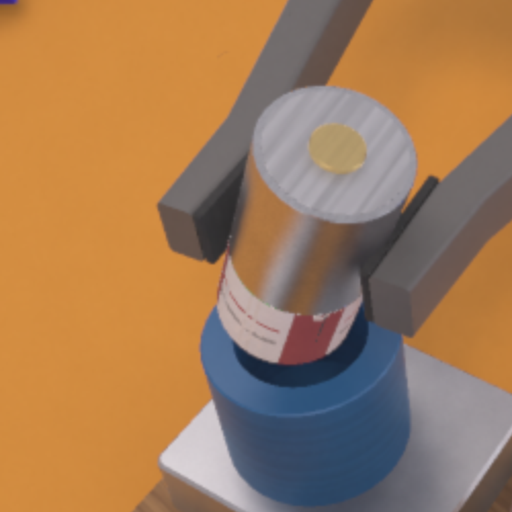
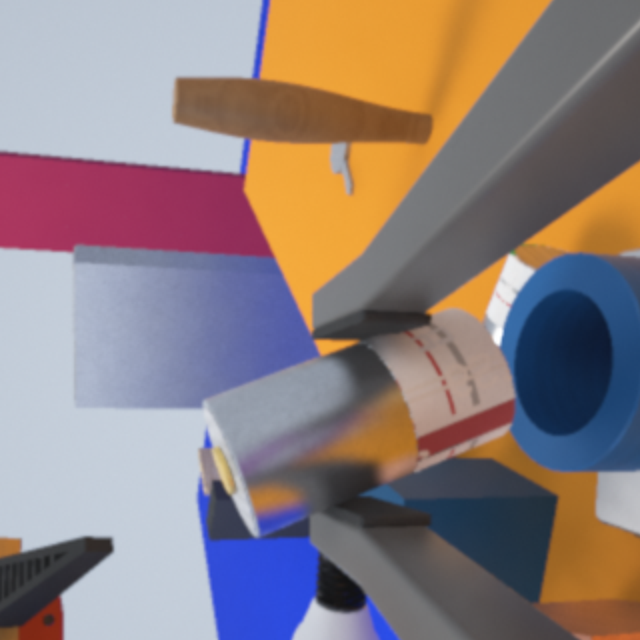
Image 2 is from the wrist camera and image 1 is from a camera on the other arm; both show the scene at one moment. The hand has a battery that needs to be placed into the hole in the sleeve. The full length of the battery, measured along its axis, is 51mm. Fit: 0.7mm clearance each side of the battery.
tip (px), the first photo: (285, 302)
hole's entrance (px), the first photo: (300, 332)
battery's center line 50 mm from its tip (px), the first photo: (337, 150)
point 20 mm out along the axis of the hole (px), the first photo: (287, 265)
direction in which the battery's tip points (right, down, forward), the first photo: [-0.27, 0.51, 0.82]
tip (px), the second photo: (472, 372)
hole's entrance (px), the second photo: (558, 363)
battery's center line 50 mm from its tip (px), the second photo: (228, 469)
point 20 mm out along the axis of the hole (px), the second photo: (462, 360)
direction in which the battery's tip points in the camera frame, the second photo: [0.92, -0.35, 0.18]
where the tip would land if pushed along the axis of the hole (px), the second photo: (541, 374)
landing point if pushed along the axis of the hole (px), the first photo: (296, 352)

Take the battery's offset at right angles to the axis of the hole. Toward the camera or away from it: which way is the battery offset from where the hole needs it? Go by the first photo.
Toward

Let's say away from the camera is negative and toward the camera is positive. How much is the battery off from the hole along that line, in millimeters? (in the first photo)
+5 mm

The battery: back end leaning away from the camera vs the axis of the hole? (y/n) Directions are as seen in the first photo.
no

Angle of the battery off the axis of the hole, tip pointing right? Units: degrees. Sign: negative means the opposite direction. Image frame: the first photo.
-14

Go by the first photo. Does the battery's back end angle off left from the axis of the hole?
no

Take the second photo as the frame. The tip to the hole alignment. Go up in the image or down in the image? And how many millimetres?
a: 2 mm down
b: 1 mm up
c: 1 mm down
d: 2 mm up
d
